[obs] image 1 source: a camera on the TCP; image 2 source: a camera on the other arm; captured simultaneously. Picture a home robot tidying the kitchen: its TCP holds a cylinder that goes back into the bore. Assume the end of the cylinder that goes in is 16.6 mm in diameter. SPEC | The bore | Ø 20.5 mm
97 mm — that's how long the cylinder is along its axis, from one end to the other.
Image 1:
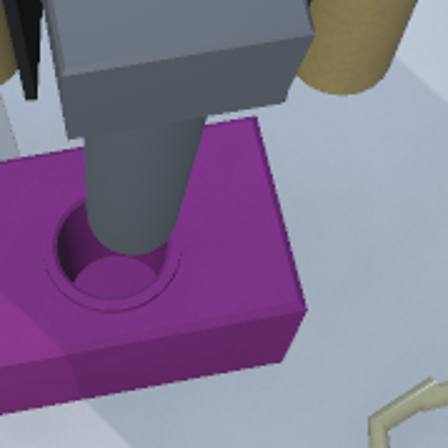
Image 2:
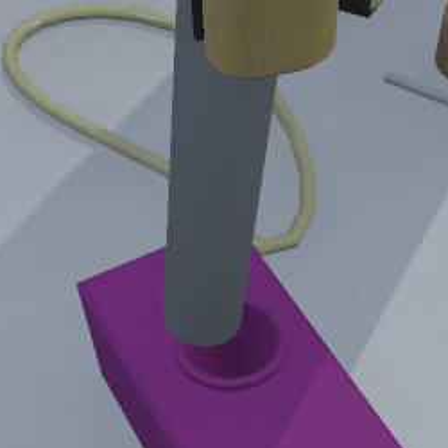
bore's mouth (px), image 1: [111, 244]
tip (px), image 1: [132, 210]
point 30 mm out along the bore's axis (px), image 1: [105, 175]
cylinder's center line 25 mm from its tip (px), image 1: [137, 170]
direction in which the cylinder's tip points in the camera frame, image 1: [-0.02, 0.20, 0.98]
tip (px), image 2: [202, 316]
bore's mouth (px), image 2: [230, 336]
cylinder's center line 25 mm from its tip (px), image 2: [210, 227]
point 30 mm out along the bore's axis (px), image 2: [225, 240]
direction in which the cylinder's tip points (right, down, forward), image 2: [-0.11, 0.57, 0.81]
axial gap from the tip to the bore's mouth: 4.2 mm
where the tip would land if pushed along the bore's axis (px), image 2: [203, 328]
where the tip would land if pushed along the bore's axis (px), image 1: [132, 219]
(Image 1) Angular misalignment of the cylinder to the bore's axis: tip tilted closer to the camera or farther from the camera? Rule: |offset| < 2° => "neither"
farther
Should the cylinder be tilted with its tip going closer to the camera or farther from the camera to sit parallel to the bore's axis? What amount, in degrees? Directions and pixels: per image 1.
8° closer
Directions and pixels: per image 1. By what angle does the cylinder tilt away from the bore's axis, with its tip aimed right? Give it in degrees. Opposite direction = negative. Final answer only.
-2
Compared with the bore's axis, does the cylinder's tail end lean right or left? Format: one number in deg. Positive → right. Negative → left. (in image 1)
2
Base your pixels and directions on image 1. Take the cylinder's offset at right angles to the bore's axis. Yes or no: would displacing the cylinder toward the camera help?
Yes
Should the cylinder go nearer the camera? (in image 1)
Yes
